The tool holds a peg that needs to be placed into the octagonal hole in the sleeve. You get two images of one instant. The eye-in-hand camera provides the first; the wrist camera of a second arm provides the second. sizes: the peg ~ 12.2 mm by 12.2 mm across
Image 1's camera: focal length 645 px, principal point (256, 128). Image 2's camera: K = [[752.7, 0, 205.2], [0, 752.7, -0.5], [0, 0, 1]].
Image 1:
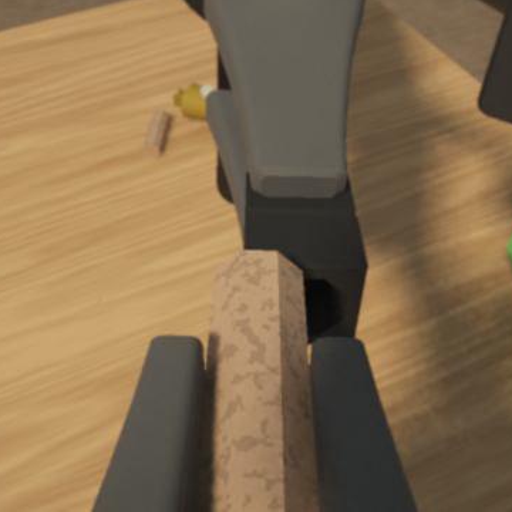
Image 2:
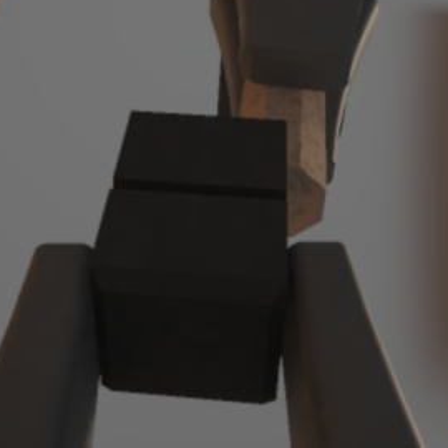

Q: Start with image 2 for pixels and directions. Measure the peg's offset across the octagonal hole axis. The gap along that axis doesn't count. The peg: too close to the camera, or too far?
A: Too far
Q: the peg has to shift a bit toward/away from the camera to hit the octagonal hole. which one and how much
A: toward, 7.3 mm
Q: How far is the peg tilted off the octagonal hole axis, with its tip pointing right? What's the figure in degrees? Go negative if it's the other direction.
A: -2
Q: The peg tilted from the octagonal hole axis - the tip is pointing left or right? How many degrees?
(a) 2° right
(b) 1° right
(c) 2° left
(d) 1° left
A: c
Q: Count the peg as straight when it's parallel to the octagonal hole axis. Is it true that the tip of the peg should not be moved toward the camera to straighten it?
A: Yes
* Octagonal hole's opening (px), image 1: (303, 308)
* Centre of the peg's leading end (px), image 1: (257, 283)
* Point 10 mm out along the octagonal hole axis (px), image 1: (308, 363)
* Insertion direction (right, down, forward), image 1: [-0.02, -0.55, 0.84]
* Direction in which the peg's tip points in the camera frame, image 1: [0.01, -0.51, 0.86]
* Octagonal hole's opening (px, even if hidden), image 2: (207, 171)
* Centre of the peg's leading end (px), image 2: (276, 200)
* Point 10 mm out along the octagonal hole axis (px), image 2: (214, 118)
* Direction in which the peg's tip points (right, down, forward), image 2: [-0.13, 0.48, -0.87]
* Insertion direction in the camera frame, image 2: [-0.09, 0.51, -0.86]
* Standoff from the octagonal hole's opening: 3.2 mm
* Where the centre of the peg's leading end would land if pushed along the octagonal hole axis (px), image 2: (276, 219)
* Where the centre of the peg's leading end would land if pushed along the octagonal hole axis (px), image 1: (257, 267)
